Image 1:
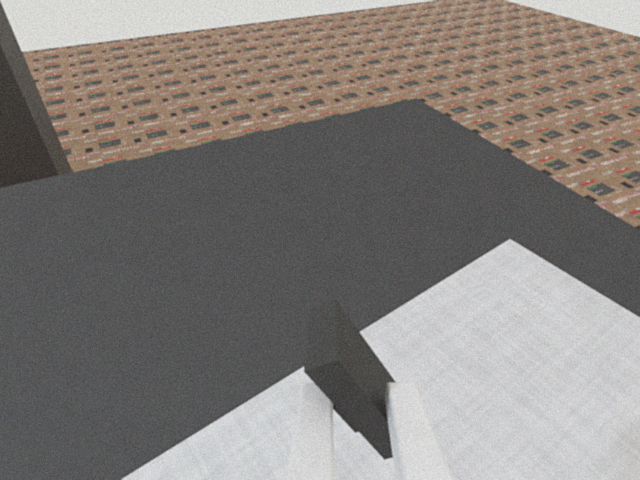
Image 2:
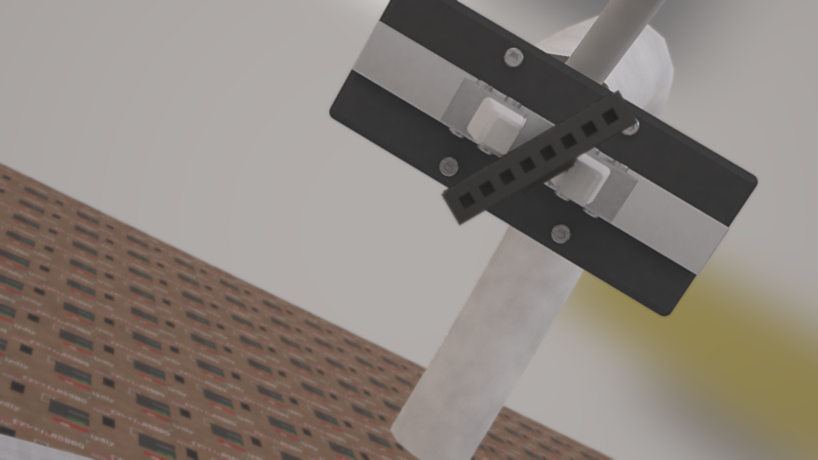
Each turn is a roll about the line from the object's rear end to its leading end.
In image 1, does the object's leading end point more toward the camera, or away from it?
away
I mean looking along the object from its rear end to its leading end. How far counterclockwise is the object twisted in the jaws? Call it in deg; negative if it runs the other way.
+29
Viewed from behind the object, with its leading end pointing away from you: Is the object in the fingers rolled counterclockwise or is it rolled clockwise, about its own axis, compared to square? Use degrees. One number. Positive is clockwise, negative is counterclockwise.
-29
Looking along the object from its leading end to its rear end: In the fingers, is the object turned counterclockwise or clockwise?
clockwise
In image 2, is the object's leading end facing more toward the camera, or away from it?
toward
